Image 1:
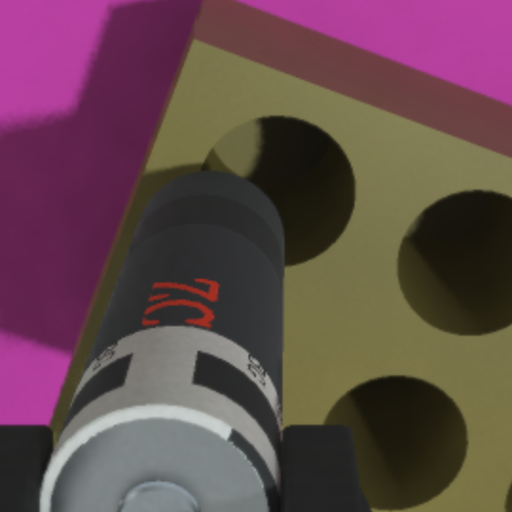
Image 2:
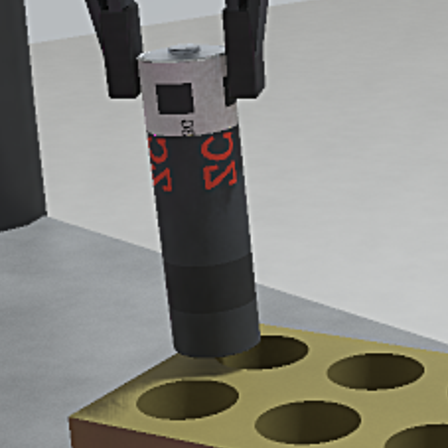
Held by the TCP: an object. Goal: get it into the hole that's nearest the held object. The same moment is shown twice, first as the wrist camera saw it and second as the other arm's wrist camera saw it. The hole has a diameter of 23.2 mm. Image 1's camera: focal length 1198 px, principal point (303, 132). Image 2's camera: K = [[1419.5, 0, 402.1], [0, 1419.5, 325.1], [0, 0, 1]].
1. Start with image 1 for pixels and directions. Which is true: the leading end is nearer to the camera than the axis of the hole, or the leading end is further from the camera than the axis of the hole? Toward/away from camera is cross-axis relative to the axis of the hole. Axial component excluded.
further
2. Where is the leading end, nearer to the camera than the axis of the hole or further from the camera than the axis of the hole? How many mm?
further, 5.8 mm
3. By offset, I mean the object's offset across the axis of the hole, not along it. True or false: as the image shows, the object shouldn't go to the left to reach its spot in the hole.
True
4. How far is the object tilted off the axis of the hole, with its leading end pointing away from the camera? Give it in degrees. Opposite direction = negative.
-1
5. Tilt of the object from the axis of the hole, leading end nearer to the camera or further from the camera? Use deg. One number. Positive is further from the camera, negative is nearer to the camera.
-1
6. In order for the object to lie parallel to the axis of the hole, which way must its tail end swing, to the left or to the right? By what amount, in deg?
right, 2 deg
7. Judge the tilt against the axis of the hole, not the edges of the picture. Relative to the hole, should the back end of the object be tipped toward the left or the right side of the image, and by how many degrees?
Toward the right side, 2 degrees
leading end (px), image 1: (210, 240)
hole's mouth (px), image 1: (276, 192)
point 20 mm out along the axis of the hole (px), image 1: (280, 238)
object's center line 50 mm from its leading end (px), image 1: (179, 406)
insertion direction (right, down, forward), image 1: [-0.04, -0.25, 0.97]
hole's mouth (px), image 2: (261, 351)
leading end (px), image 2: (217, 343)
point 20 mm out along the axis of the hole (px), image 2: (256, 274)
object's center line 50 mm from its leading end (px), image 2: (194, 139)
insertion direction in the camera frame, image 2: [0.03, 0.94, 0.35]
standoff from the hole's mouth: 4.4 mm
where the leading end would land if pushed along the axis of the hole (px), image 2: (218, 360)
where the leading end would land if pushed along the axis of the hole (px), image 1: (211, 229)
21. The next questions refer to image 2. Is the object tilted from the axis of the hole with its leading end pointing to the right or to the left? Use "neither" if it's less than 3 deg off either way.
neither
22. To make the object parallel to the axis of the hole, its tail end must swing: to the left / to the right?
right
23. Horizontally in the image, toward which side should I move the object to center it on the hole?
The right.
